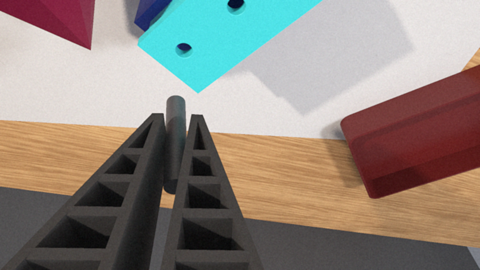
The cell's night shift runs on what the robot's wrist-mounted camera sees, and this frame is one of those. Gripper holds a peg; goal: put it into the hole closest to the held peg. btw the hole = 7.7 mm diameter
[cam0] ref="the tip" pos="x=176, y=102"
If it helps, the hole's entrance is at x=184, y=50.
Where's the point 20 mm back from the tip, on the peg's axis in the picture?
x=175, y=137
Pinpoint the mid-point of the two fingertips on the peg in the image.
x=179, y=133
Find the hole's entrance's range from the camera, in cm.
15.6 cm
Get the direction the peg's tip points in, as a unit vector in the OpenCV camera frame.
[-0.14, -0.67, 0.73]
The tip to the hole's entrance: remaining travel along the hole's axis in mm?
32.7 mm
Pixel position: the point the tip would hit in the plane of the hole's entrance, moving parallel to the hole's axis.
x=179, y=55
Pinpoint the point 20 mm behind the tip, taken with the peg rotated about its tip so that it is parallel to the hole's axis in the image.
x=173, y=140
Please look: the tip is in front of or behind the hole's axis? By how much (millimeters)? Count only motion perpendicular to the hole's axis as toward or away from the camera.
2.8 mm behind
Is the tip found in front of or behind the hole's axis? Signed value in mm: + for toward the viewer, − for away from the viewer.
-2.8
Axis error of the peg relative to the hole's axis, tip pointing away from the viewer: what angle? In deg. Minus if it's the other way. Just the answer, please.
+4.5
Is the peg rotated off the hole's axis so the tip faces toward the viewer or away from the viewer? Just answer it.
away
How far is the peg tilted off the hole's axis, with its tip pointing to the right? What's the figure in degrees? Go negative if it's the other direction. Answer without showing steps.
-2.5
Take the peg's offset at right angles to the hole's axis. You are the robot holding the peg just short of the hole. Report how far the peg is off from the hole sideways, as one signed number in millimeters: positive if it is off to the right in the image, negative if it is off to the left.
-1.8 mm
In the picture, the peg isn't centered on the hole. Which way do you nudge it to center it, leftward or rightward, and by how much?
Rightward, 1.8 mm
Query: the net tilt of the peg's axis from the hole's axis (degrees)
5.2
